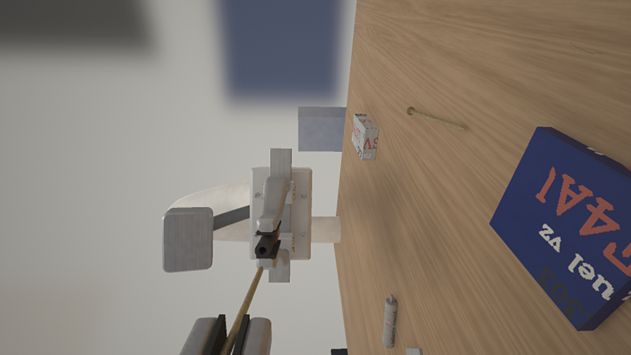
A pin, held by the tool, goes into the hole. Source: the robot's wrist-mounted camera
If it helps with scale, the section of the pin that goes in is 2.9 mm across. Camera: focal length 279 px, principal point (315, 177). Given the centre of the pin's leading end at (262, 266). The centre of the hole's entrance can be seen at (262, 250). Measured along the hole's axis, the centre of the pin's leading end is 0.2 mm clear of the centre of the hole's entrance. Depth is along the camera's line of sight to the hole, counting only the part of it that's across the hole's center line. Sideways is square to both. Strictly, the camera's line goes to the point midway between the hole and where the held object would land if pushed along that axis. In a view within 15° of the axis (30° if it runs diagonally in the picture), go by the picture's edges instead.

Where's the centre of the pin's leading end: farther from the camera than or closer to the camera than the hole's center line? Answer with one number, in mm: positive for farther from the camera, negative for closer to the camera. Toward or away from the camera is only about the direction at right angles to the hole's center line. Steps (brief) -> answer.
Tip at (262, 266), hole at (262, 250)
Gap along the axis ≈ 0.2 mm
Pushed straight in, it lands at (262, 266)
Its miss has a component of 14.4 px farther from the camera
Scale that way ≈ 1.88 px/mm
Offset = 14.4 / 1.88 = 7.7 mm
=> +7.7
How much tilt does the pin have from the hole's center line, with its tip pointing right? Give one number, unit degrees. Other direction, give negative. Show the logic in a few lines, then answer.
Tip at (262, 266)
50 mm back along its center line: (239, 321)
If it were straight, that would be at (239, 321)
The difference has a component of 0.0 px right
At about 2.89 px/mm, that's 0.0 / 2.89 = 0.0 mm
Its tail end leans asin(0.0 / 50) = 0° that way
=> 0
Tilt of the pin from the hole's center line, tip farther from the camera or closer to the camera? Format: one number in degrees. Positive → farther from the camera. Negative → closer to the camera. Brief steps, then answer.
If it were straight, the pin would be seen about 23° from end-on
It's seen about 23° from end-on
Its tail end leans 23 - 23 = 0°
=> 0
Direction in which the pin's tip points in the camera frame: [-0.03, -0.06, 1.00]
